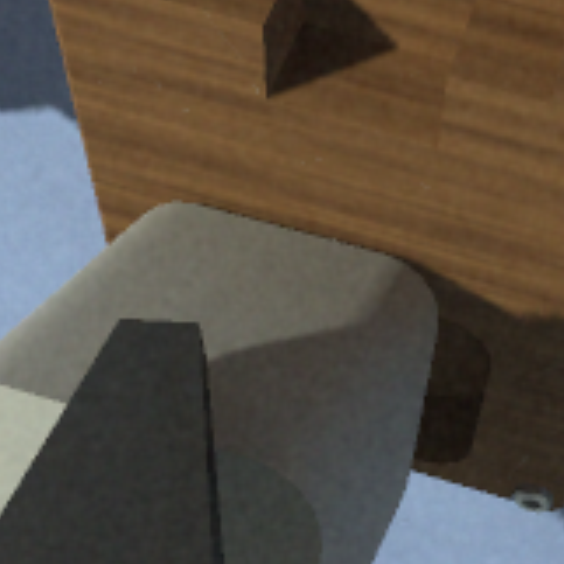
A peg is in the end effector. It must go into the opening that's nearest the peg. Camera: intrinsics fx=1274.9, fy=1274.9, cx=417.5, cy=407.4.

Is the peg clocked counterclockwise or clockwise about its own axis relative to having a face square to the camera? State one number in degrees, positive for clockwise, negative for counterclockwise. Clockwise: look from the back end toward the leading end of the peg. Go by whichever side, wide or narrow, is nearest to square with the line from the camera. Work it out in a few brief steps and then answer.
Across its leading end, its midline runs from (126, 329) to (421, 412)
Square to the camera, that would run from (142, 276) to (398, 460)
So it's rolled about 24° counterclockwise
So: -24
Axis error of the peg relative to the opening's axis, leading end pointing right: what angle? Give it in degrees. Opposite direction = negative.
7
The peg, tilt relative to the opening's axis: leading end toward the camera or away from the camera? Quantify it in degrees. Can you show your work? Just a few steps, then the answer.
If it were straight, the peg would be seen about 62° from end-on
It's seen about 36° from end-on
Its back end leans 62 - 36 = 26° toward the camera, so its leading end points away from the camera
So: 26° away
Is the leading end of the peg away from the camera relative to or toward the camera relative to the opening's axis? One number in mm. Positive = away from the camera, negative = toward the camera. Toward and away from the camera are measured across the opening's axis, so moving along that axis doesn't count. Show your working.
Leading end at (271, 370), opening at (342, 370)
Gap along the axis ≈ 9.9 mm
Pushed straight in, it lands at (299, 303)
Its miss has a component of 46.1 px toward the camera
Scale that way ≈ 4.02 px/mm
Offset = 46.1 / 4.02 = 11.5 mm
So: -11.5
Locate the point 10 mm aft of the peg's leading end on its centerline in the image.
(241, 412)
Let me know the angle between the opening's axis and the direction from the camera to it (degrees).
61
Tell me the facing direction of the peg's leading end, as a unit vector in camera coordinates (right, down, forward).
[0.25, -0.50, 0.83]
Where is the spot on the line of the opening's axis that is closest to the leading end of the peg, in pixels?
(317, 434)
